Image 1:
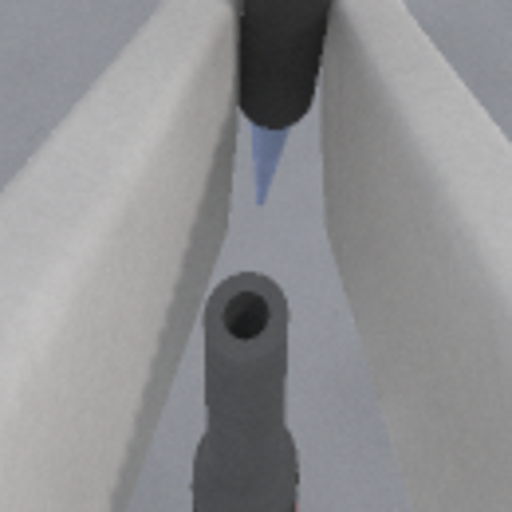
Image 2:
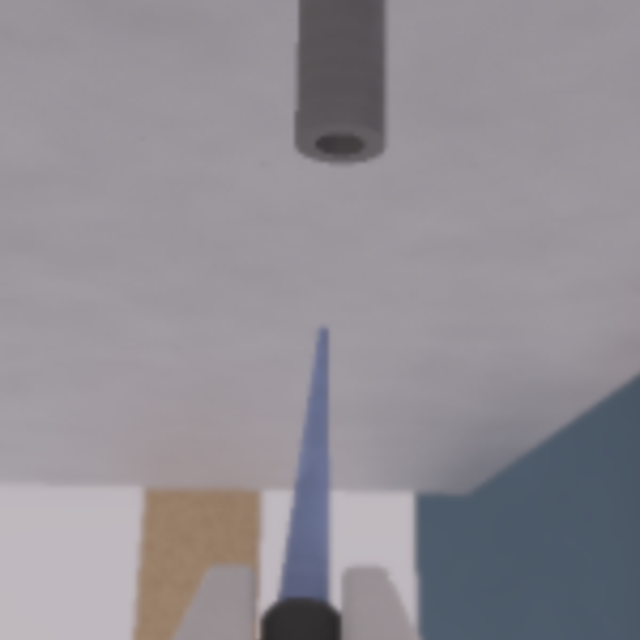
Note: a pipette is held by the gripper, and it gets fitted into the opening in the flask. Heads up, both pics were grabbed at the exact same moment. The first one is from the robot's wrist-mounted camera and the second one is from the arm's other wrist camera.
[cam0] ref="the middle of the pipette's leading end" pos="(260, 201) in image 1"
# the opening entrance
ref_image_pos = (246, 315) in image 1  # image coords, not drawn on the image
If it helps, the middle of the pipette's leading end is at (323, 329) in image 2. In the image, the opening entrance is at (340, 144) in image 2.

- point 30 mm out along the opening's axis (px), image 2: (337, 374)
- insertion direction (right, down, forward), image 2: [0.00, -0.93, 0.36]
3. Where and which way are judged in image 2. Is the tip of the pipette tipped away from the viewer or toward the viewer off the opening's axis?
away
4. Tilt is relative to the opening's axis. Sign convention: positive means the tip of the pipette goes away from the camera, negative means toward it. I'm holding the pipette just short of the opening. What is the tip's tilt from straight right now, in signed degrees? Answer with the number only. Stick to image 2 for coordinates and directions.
15
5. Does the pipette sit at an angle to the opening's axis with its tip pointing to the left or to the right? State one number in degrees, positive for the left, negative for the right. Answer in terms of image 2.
-2
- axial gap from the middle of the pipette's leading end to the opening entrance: 24.2 mm
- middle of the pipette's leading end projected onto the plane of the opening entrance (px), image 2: (327, 147)
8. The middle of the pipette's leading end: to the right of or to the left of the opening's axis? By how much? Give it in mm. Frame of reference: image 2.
1.7 mm left
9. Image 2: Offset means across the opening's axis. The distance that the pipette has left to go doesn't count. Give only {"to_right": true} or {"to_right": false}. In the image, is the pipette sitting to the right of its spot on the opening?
{"to_right": false}
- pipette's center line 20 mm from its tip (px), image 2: (312, 484)
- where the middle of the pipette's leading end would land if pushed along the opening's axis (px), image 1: (258, 308)
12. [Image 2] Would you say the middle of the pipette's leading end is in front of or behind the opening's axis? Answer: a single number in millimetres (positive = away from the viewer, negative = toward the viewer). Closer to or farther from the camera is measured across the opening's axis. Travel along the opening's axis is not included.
0.8
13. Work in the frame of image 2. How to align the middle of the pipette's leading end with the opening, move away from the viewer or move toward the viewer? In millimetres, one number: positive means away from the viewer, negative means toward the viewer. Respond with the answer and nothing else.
-0.8
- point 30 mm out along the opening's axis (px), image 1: (247, 179)
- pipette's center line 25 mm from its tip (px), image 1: (270, 124)
